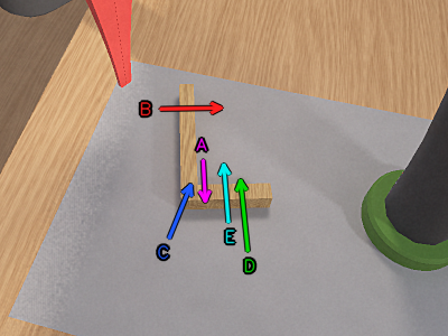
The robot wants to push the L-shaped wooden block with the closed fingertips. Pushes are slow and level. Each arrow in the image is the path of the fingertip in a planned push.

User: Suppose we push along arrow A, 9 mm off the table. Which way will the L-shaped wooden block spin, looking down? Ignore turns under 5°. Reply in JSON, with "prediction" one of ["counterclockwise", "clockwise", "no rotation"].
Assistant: {"prediction": "no rotation"}
